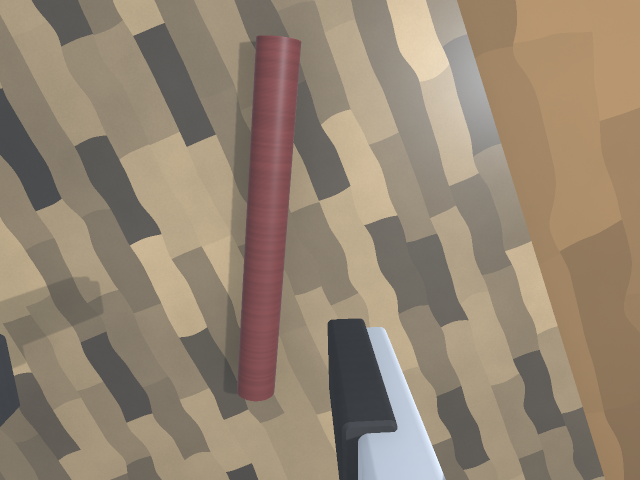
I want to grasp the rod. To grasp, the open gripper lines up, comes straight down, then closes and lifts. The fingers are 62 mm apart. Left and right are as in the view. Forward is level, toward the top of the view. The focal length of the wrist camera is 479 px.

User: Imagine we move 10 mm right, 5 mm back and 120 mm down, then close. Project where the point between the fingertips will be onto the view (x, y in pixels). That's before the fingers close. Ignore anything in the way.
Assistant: [263, 237]

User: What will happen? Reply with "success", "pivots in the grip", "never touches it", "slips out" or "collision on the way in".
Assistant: never touches it

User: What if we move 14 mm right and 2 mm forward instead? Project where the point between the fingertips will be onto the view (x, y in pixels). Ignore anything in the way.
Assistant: [241, 354]

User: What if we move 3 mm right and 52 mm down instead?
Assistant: [227, 277]

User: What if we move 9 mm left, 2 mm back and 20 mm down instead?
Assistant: [156, 330]
